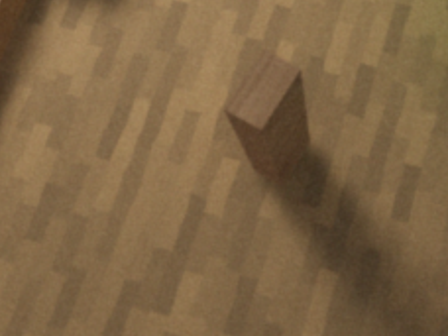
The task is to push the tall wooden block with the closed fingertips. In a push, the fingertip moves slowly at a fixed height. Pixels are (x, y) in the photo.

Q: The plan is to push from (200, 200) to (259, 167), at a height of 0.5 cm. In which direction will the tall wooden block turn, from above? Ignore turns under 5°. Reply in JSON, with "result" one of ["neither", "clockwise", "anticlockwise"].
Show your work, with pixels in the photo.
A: In the photo, it goes mostly right.
The center of mass is at (274, 128). Projected to the push's height, it's at (282, 154).
The push's line passes through the center of mass.
Pushing right, through the center of mass, slides it with almost no turn.
Answer: {"result": "neither"}
